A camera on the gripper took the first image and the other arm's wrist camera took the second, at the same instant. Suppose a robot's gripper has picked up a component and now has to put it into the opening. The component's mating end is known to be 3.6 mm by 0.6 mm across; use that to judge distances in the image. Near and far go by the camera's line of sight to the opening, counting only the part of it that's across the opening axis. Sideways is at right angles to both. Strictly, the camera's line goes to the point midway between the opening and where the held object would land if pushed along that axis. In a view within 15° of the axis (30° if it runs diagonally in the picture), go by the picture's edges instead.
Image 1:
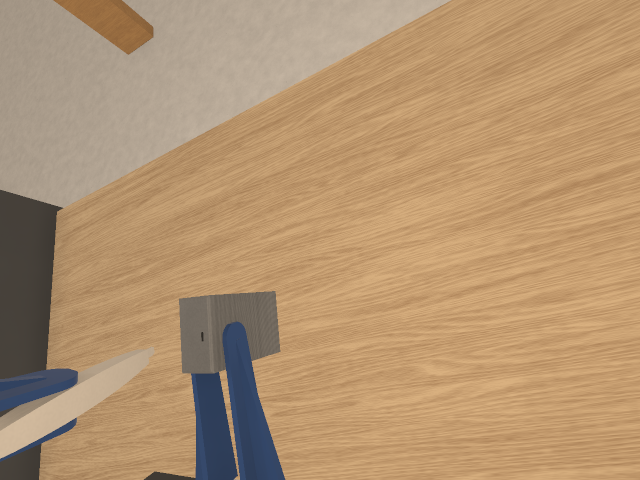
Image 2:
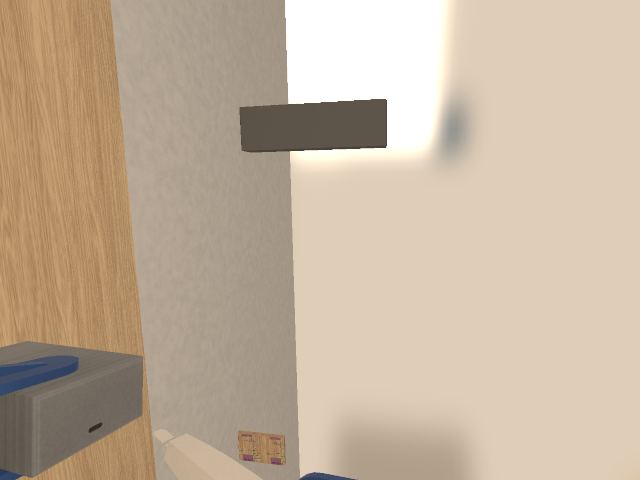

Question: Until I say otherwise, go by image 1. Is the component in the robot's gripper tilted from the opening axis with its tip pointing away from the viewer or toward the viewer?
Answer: Away
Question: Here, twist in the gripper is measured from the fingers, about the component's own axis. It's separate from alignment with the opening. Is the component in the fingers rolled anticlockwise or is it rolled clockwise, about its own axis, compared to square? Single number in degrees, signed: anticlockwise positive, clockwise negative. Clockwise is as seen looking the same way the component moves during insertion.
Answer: 5.7
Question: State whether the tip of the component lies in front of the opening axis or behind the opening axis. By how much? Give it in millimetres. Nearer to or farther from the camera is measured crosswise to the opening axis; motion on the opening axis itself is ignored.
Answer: 4 mm behind
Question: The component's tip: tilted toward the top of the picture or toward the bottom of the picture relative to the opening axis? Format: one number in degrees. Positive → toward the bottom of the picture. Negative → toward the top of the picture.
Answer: -12.2
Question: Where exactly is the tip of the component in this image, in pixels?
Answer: (153, 350)
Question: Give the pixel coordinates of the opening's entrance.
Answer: (202, 336)
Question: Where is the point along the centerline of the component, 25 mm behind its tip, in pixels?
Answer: (108, 376)
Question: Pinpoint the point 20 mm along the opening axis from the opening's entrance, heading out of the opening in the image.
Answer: (165, 343)
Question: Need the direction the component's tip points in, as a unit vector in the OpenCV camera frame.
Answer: [0.16, -0.06, 0.99]
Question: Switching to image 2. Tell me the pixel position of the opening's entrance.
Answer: (95, 427)
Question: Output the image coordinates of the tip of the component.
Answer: (157, 431)
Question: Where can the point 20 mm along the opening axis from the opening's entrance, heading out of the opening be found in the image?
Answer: (153, 440)
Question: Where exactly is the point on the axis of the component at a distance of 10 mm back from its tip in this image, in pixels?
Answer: (183, 452)
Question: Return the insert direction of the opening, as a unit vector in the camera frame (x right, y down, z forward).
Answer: [-0.95, 0.00, 0.32]
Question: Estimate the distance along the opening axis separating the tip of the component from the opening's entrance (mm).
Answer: 23
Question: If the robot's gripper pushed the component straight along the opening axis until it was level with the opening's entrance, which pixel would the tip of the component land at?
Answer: (89, 416)
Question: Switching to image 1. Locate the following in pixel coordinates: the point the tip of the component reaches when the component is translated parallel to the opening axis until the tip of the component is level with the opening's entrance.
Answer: (196, 341)
